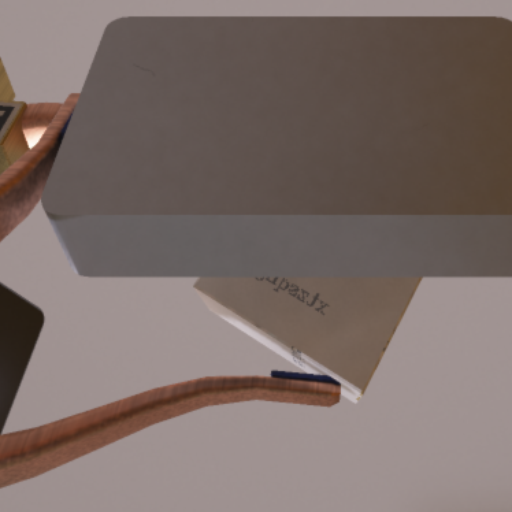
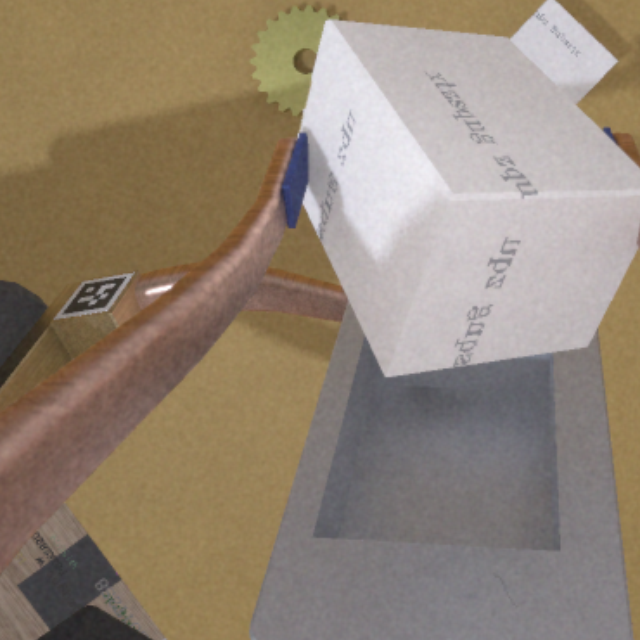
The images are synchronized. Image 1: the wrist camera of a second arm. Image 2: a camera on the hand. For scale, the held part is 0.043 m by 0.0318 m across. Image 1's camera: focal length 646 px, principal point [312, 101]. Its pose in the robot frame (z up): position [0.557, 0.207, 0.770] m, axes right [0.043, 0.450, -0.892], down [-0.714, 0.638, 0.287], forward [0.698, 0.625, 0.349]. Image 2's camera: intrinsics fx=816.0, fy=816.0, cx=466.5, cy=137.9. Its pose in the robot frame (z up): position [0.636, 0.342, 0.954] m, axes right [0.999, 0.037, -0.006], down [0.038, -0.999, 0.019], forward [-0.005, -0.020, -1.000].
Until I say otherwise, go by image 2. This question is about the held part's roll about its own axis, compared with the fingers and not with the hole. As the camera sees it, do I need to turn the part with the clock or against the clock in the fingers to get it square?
with
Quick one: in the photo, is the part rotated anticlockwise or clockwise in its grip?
It's rotated anticlockwise in its grip.
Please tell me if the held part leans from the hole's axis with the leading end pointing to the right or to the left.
left
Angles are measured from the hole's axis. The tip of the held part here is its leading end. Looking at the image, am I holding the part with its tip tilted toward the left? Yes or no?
Yes
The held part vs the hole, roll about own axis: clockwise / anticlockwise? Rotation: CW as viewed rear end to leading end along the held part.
anticlockwise
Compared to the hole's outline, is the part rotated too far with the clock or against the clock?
against
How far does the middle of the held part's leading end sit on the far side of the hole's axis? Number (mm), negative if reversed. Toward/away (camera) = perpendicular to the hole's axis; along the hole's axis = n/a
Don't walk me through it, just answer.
2.0
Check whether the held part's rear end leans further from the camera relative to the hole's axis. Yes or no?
no
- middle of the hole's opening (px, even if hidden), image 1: [303, 172]
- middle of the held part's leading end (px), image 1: [312, 273]
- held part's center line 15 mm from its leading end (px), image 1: [312, 288]
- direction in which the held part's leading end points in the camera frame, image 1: [0.00, -0.48, -0.88]
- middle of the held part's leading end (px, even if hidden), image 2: [428, 257]
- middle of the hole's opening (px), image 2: [449, 417]
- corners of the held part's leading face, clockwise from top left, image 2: [292, 177], [457, 176], [581, 347], [386, 376]
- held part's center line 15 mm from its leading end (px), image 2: [457, 176]
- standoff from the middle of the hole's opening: 31.4 mm
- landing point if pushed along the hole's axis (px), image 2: [433, 409]
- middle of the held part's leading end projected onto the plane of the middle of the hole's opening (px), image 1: [312, 184]
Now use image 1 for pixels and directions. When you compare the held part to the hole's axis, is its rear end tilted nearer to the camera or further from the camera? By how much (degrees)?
18° further
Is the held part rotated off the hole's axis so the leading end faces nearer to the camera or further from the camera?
nearer
